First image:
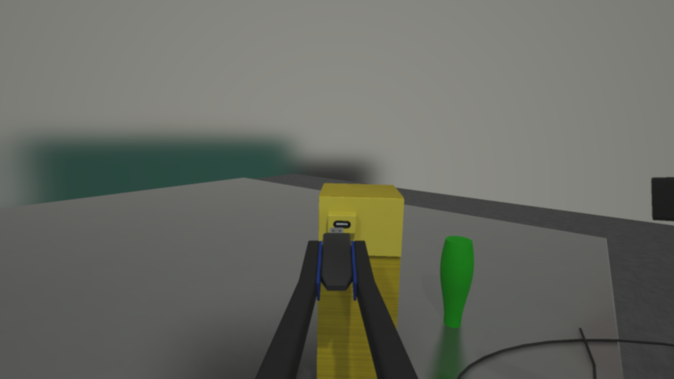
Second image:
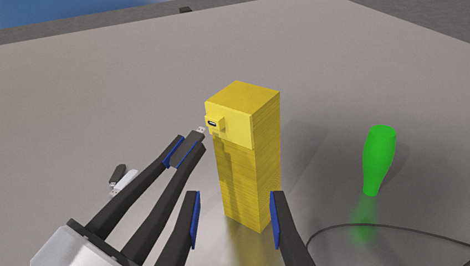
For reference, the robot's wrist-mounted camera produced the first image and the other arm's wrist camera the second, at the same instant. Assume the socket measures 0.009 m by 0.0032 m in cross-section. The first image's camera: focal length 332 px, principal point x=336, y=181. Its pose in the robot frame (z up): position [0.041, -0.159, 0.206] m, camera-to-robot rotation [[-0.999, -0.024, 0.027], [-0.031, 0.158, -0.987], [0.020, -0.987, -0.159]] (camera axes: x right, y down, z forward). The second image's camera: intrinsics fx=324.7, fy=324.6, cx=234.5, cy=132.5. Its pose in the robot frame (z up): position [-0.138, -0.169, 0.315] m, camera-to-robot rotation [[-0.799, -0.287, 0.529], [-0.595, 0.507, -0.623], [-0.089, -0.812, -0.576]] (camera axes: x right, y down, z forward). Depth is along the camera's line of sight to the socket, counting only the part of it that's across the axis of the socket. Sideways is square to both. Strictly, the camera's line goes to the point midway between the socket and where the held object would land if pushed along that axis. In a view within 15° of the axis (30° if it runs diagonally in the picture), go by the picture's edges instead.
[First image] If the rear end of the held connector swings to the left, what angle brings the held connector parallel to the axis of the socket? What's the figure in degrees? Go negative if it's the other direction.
3
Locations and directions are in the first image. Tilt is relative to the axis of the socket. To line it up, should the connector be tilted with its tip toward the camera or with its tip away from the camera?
Tilt it 17° with its tip away from the camera.
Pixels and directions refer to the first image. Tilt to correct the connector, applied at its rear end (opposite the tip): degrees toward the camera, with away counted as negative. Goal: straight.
17°
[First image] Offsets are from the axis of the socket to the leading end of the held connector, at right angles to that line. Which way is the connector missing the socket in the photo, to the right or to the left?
It's missing it to the left.
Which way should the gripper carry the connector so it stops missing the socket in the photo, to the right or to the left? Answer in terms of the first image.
It should carry it to the right.
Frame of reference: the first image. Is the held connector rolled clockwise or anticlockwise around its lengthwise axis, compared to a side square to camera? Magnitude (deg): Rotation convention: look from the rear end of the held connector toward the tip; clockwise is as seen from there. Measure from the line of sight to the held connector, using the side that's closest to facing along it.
0 degrees
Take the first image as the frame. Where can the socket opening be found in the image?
x=342, y=224
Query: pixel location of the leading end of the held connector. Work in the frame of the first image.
x=336, y=229
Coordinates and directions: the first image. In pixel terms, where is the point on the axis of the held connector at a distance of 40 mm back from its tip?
x=336, y=278
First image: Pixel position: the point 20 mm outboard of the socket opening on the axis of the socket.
x=341, y=235
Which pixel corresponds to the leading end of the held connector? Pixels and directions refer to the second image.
x=203, y=127
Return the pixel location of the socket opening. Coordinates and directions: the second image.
x=211, y=123
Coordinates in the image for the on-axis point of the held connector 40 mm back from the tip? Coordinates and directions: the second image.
x=177, y=161
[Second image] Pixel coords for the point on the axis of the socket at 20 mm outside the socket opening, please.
x=197, y=134
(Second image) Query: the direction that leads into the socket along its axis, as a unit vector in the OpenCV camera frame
[0.59, -0.51, 0.62]
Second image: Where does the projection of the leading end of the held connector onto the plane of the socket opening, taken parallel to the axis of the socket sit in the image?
x=209, y=122
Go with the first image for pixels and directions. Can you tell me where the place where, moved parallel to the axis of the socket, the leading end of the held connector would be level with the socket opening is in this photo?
x=337, y=224
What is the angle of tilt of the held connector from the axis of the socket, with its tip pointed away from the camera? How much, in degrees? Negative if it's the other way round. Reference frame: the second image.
-10
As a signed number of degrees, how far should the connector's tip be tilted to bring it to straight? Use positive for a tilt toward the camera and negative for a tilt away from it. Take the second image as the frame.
-10°
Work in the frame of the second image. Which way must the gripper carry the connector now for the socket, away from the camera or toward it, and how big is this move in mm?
Toward the camera, 2 mm.
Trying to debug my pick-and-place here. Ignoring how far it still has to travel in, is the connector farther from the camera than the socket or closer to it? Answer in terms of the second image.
Farther
